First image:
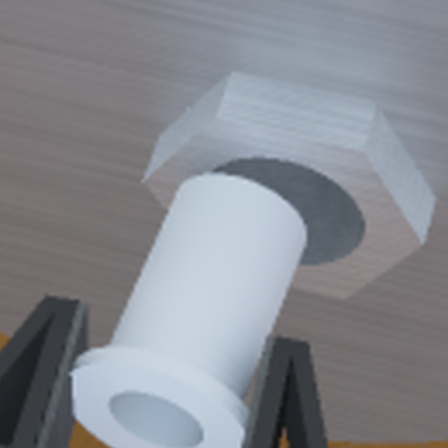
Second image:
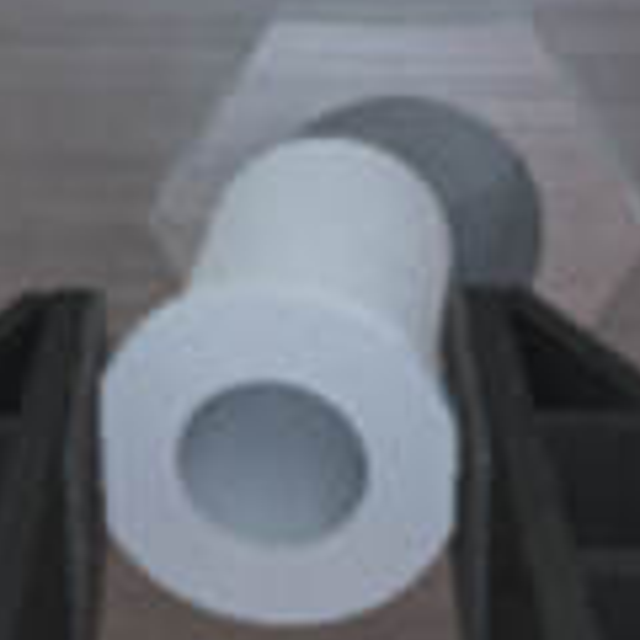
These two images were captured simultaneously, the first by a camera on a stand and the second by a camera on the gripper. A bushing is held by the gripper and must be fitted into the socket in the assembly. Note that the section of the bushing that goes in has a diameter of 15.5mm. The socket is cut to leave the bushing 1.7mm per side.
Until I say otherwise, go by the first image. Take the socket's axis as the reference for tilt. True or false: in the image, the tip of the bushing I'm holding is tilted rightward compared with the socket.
True

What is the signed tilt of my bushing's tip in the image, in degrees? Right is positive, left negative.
4°

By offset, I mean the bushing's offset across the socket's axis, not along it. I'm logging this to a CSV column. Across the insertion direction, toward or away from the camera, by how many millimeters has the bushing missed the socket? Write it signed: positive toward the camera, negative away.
-1.0

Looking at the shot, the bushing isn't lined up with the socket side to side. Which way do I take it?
Right

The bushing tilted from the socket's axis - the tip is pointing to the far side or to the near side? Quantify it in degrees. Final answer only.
near side, 3 deg

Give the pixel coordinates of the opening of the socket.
(282, 212)

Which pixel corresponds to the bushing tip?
(241, 218)

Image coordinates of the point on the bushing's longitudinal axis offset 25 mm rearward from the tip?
(164, 402)

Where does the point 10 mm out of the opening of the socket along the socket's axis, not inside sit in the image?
(260, 283)

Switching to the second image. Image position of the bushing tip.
(330, 249)

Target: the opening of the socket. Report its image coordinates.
(398, 233)

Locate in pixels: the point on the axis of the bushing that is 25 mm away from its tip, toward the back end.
(277, 444)

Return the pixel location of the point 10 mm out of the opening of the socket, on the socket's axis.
(395, 298)

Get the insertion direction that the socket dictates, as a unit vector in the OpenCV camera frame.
[0.06, -0.45, 0.89]

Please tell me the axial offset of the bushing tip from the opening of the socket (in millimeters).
1.8 mm

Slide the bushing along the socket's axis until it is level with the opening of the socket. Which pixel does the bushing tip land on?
(332, 237)

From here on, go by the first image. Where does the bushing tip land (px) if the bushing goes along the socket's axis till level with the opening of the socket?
(245, 206)

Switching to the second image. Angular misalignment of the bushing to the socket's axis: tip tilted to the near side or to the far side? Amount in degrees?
near side, 2 deg

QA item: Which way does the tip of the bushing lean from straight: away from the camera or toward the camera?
The tip leans 2° toward the camera.
